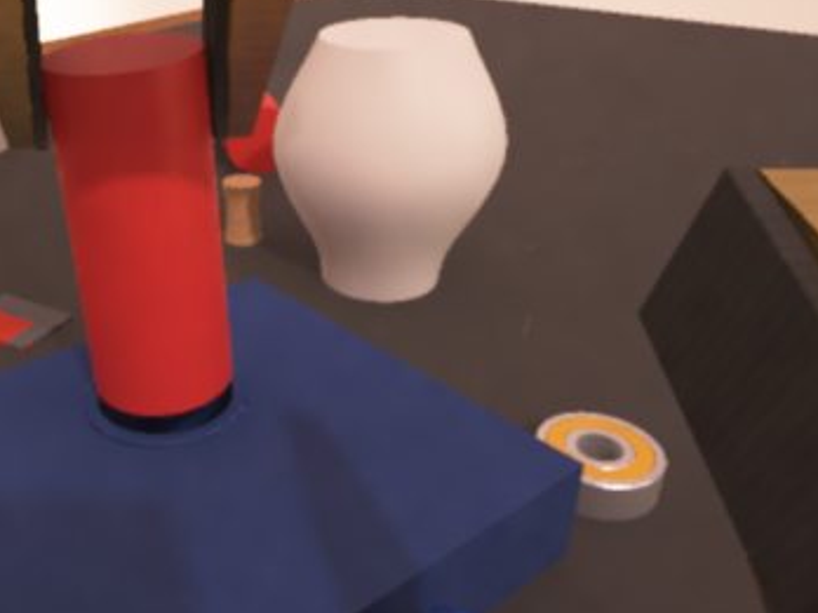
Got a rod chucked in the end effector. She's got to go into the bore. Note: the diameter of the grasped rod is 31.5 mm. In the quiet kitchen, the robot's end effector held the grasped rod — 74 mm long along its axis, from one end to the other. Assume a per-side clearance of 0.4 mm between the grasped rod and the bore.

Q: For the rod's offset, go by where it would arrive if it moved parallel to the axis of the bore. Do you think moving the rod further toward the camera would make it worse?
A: Yes
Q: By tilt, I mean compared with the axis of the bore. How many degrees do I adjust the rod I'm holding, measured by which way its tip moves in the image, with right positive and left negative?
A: -2.7°
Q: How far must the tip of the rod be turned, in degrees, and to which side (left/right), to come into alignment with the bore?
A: 2.7 degrees, left
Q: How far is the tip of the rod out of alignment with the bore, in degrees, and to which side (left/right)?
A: 2.7 degrees, right
